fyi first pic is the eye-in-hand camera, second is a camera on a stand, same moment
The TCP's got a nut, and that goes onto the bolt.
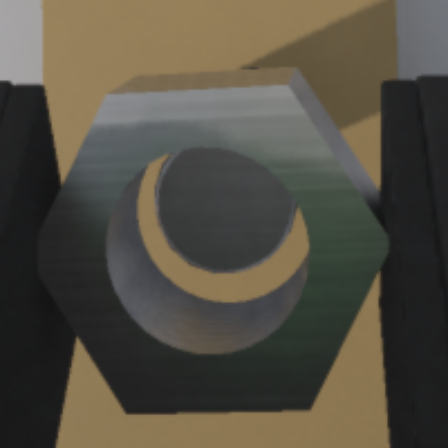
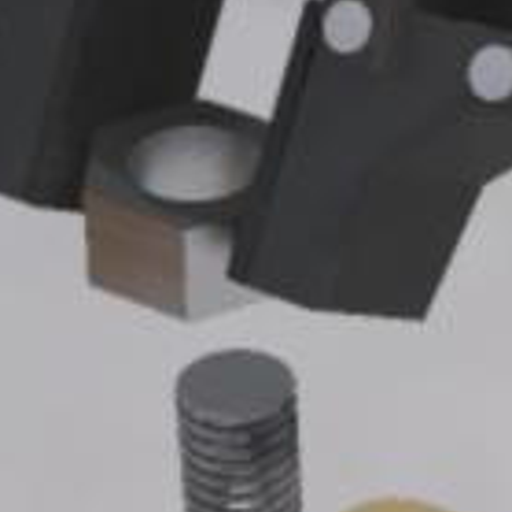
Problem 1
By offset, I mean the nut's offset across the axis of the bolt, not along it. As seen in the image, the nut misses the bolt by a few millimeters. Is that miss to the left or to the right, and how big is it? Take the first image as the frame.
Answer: To the right, 1.3 mm
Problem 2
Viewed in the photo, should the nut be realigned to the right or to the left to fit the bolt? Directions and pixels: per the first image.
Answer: Left
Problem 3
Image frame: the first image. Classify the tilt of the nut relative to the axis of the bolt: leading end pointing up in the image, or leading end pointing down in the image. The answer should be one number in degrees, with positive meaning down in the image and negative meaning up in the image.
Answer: 0
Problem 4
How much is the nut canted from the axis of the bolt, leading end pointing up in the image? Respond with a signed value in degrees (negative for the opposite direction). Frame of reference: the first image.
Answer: 0
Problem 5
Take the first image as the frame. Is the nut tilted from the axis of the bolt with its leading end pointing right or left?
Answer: right
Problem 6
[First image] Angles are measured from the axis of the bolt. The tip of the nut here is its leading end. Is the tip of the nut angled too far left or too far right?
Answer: Too far right
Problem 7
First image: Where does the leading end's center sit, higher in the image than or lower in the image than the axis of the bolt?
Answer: higher
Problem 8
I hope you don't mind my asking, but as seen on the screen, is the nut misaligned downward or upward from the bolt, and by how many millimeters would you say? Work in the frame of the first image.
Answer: Upward, 2.9 mm
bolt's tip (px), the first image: (224, 203)
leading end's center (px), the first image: (226, 211)
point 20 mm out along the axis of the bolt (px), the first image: (201, 272)
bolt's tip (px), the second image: (235, 381)
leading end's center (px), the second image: (197, 255)
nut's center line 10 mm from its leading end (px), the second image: (194, 164)
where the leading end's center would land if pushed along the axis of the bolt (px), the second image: (206, 391)
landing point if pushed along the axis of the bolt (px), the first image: (239, 167)
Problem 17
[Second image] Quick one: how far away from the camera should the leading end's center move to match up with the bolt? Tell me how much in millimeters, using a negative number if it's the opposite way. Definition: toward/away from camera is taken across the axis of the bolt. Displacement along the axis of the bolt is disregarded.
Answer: 1.4
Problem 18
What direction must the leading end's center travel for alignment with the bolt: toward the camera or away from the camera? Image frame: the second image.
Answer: away
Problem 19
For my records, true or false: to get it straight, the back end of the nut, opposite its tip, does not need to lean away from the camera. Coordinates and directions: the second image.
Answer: False
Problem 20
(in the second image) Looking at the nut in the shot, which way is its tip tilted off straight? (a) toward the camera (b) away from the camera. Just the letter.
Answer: b
